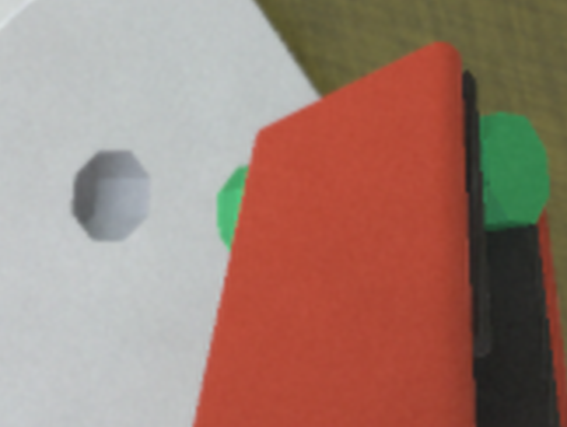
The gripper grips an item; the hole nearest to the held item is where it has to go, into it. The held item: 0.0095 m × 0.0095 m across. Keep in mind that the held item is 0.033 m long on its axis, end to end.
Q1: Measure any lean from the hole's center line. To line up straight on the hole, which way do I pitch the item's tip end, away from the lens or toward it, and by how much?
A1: Away from the lens, 11°
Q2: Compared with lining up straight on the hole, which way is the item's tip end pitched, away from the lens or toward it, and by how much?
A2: Toward the lens, 11°
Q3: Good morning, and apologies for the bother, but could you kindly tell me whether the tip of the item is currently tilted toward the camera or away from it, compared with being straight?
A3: Toward
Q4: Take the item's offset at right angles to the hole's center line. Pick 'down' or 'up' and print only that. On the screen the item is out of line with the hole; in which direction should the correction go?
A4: up
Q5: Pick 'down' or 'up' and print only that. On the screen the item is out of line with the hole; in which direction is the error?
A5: down
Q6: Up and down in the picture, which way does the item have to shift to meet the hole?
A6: Up
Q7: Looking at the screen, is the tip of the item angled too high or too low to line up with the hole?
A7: Too low
